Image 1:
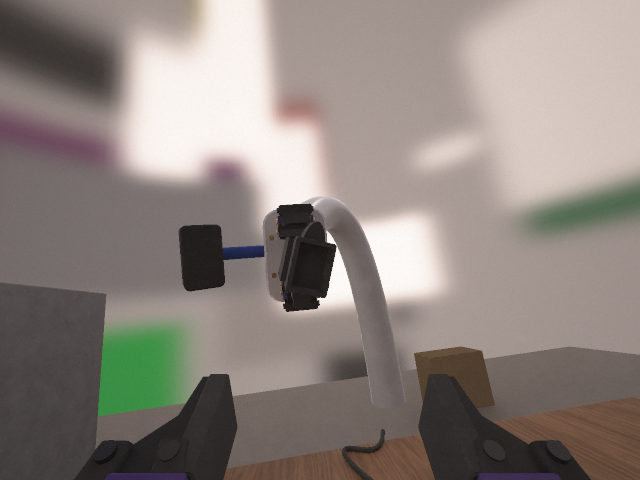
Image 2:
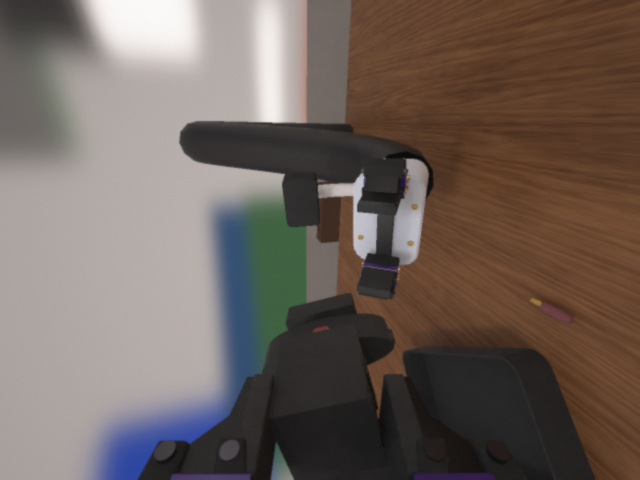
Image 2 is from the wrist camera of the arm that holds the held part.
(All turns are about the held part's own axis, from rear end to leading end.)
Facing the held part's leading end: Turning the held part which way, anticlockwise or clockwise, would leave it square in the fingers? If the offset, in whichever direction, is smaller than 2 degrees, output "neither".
Anticlockwise
